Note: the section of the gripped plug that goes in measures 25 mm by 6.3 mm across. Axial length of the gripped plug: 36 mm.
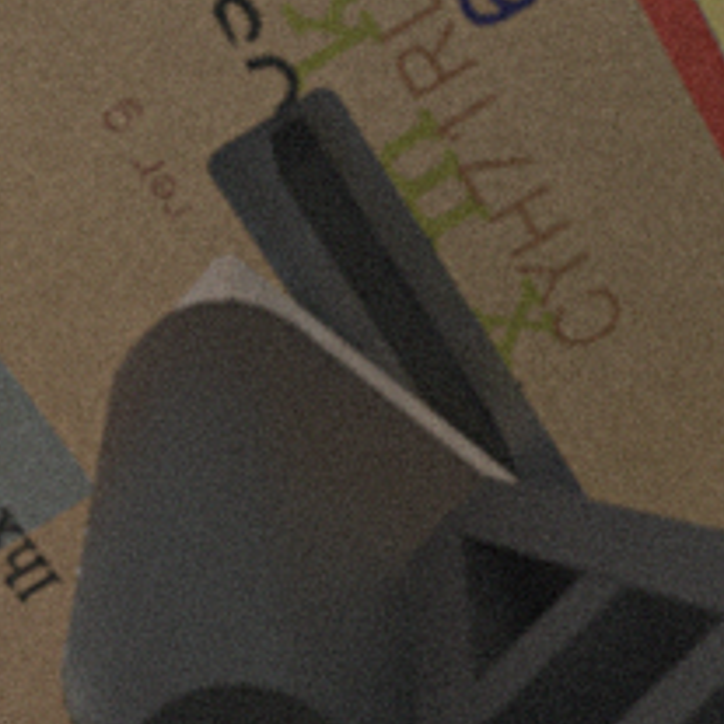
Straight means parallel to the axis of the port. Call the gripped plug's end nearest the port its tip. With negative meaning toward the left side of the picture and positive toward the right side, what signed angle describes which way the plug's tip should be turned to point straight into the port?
-4.4°
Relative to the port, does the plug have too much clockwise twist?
No.
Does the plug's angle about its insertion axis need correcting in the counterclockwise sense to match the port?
No.
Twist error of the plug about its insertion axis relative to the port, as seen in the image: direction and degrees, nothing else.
counterclockwise 18.4°
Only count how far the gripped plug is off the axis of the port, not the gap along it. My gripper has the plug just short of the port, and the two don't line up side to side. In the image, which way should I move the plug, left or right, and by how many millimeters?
Right, 2 mm
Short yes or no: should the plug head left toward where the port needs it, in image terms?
No
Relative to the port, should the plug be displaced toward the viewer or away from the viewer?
Toward the viewer
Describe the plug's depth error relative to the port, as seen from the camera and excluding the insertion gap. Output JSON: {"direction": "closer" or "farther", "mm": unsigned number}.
{"direction": "farther", "mm": 2}
